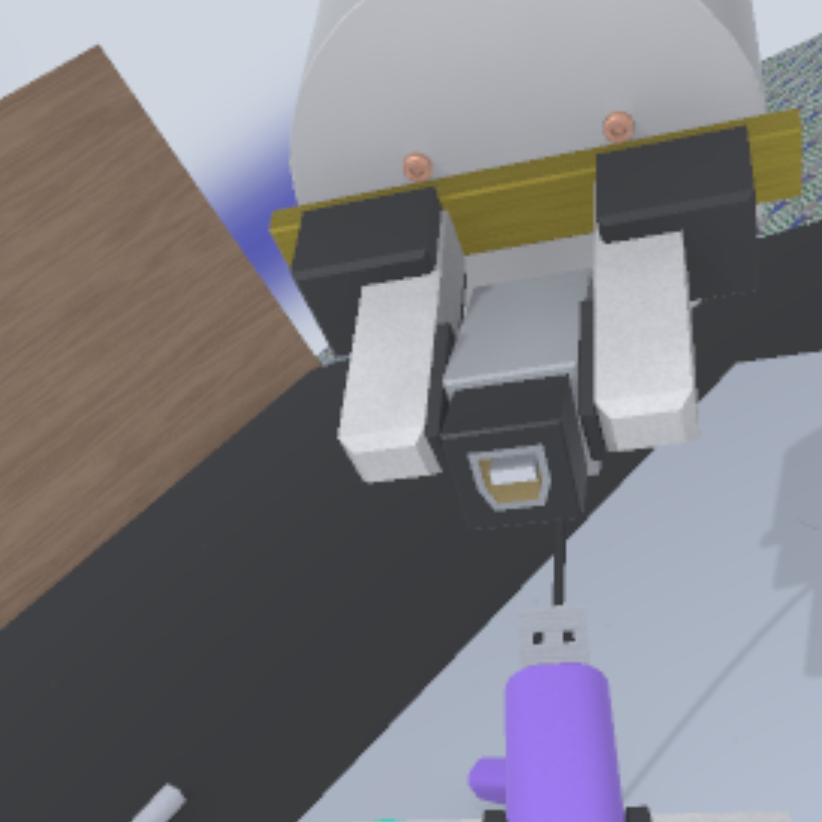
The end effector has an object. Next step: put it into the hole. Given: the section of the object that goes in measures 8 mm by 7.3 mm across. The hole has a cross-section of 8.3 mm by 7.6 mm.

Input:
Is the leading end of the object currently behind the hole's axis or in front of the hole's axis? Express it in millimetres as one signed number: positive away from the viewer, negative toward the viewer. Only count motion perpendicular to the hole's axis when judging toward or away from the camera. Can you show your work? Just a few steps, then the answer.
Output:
Leading end at x=552, y=626, hole at x=512, y=479
Gap along the axis ≈ 25.3 mm
Pushed straight in, it lands at x=567, y=507
Its miss has a component of 19.6 px away from the viewer
Scale that way ≈ 5.87 px/mm
Offset = 19.6 / 5.87 = 3.3 mm
Final answer: +3.3

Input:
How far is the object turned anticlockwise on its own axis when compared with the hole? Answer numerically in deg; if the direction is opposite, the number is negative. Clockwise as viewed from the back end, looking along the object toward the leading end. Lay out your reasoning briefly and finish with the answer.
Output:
Across its leading end, its midline runs from x=519, y=628 to x=584, y=624
Matched to the hole, that would run from x=520, y=632 to x=584, y=621
So it's rolled about 9° clockwise
Final answer: -9

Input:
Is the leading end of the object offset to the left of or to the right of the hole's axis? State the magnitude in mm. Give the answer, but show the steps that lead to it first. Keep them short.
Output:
Leading end at x=552, y=626, hole at x=512, y=479
Gap along the axis ≈ 25.3 mm
Pushed straight in, it lands at x=567, y=507
Its miss has a component of 59.0 px to the right
Scale that way ≈ 7.12 px/mm
Offset = 59.0 / 7.12 = 8.3 mm
Final answer: 8.3 mm right

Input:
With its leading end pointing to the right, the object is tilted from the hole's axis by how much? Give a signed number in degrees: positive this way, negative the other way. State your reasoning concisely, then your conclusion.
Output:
Leading end at x=552, y=626
20 mm back along its center line: x=560, y=752
If it were straight, that would be at x=536, y=748
The difference has a component of 24.3 px to the right
At about 9.21 px/mm, that's 24.3 / 9.21 = 2.6 mm
Its back end leans asin(2.6 / 20) = 7° that way, so its leading end points to the left
Final answer: -7

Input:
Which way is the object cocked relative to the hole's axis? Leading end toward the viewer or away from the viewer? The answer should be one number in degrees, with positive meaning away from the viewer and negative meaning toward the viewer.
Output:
-1
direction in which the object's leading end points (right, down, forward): [-0.01, -0.67, 0.75]
